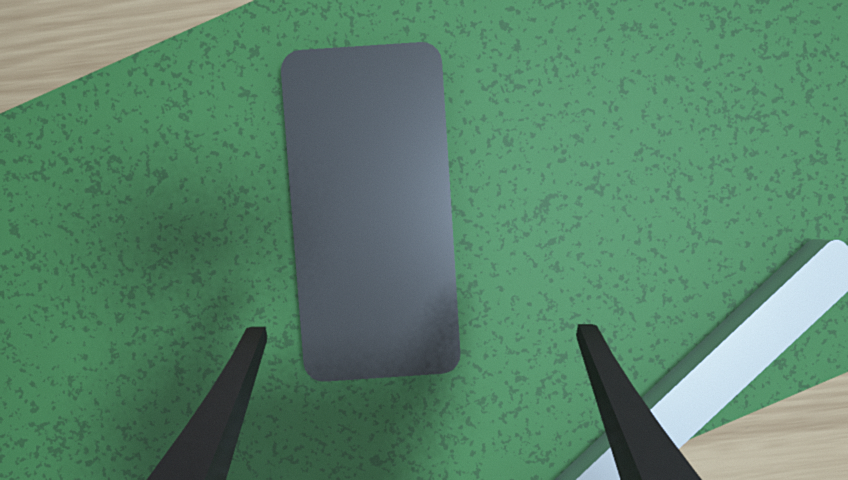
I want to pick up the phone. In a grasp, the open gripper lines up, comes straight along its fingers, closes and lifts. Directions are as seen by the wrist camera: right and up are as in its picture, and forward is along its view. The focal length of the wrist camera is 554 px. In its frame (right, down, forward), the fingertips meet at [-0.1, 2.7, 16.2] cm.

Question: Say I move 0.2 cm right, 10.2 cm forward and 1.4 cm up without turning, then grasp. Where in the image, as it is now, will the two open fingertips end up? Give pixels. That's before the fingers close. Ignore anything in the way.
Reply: [332, 267] and [523, 265]

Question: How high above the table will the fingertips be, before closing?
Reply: 0.4 cm

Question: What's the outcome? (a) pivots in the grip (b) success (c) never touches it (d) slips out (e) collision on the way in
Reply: e
